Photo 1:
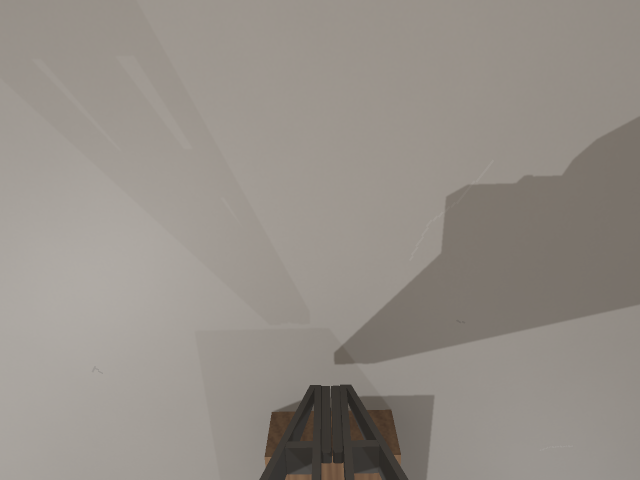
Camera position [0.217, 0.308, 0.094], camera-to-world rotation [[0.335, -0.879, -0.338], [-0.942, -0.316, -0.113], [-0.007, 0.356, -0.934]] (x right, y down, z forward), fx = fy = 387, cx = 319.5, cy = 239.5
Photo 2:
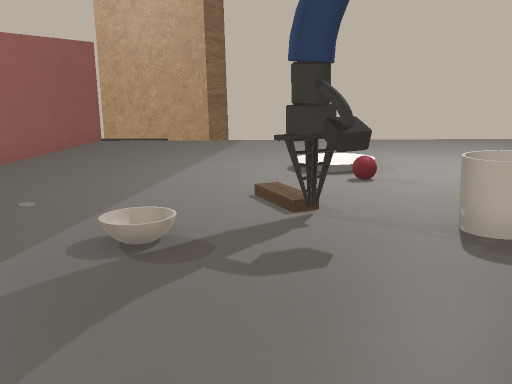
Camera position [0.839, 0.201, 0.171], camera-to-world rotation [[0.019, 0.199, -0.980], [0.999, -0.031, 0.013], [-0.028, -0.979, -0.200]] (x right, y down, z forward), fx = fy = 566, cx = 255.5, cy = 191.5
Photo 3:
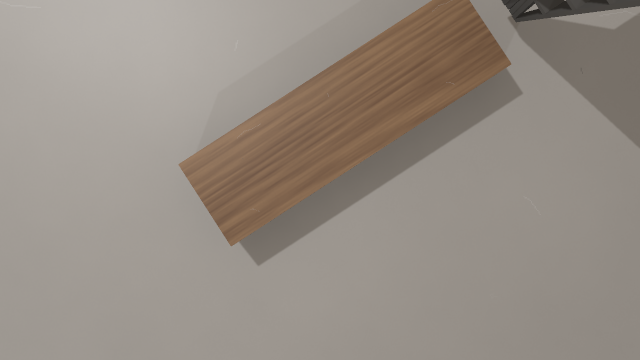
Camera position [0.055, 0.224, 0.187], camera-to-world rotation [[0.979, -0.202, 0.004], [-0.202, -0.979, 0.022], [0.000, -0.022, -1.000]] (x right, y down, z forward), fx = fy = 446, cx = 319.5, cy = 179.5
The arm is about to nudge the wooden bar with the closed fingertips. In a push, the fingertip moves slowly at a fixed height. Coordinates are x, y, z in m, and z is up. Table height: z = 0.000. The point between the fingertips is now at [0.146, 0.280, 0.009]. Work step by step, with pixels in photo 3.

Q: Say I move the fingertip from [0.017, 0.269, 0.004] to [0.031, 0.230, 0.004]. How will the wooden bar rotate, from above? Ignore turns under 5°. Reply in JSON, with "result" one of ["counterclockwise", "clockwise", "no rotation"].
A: Center of mass: [344, 117]
Path: [206, 101] to [257, 188]
Looking along the push, its line passes 0.045 m right of the center of mass.
Pushing on the right turns it counterclockwise.
Answer: {"result": "counterclockwise"}
